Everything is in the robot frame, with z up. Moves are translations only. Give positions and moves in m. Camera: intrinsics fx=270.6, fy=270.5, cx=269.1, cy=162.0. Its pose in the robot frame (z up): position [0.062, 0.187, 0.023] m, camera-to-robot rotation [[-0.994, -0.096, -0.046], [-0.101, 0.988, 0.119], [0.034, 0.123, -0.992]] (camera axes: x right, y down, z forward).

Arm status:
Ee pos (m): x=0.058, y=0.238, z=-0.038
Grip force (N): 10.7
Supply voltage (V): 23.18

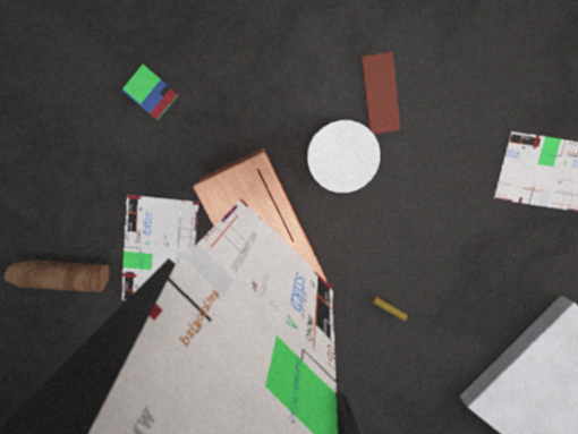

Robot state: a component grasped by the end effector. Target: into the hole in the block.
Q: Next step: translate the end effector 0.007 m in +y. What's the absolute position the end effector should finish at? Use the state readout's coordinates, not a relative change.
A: x=0.058, y=0.245, z=-0.038
